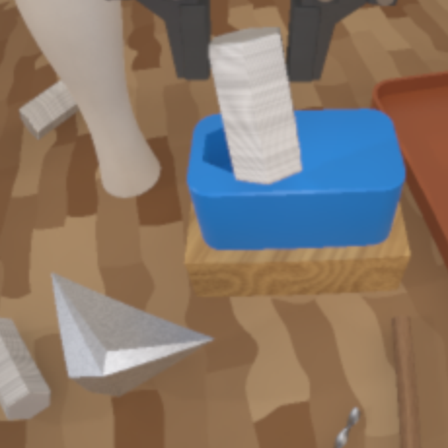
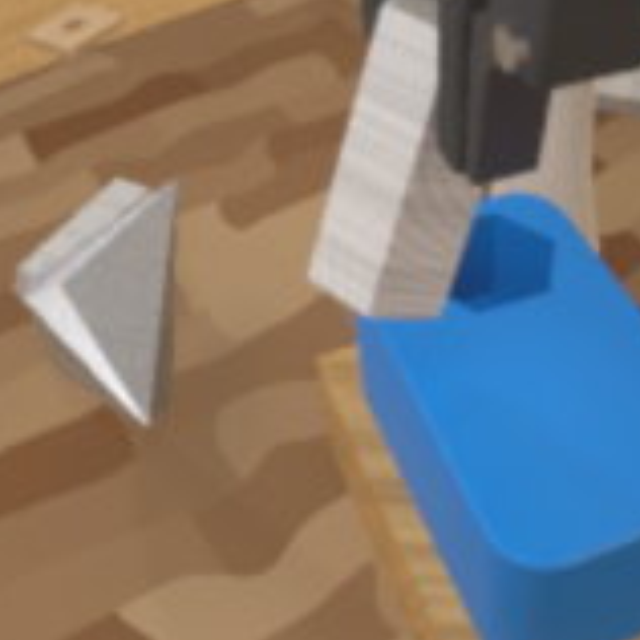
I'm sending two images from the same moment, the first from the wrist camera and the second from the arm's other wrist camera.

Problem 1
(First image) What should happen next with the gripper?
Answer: Tilt the held piece's upper end 5° to the right and 23° toward the viewer, pivoting on its tip. Shift the held piece 10.6 mm to the left and 24.7 mm away from the viewer. Then slide it straight in.
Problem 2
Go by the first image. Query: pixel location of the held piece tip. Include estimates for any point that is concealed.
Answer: (269, 168)
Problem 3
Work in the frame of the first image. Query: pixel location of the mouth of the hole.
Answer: (235, 146)
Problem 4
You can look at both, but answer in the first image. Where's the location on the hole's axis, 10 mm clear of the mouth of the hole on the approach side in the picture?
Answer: (232, 126)
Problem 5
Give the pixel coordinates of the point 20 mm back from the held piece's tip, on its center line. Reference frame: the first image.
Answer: (258, 108)
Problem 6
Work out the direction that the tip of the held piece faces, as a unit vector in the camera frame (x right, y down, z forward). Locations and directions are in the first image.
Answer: [0.17, 0.89, 0.42]
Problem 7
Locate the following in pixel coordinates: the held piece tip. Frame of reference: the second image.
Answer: (378, 284)
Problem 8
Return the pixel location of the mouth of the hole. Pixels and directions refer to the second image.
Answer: (486, 259)
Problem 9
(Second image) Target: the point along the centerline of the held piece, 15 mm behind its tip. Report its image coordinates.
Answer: (404, 195)
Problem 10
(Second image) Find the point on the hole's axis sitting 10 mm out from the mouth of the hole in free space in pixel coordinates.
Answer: (486, 215)
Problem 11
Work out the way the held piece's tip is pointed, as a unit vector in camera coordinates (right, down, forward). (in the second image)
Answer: [-0.29, 0.85, 0.44]
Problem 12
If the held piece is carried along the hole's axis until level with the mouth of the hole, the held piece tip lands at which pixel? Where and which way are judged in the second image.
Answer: (383, 348)
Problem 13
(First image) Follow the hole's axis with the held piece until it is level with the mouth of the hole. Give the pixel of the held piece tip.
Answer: (271, 195)
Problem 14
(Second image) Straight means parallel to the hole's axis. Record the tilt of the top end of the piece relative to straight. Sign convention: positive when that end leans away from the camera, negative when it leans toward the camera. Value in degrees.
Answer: 15°
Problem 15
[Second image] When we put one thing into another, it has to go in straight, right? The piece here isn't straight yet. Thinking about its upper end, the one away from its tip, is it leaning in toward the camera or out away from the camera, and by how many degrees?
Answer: Out away from the camera, 15 degrees.
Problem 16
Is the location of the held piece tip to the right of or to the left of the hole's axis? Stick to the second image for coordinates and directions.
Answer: left
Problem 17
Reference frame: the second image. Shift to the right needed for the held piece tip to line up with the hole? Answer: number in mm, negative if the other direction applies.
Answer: 17.6
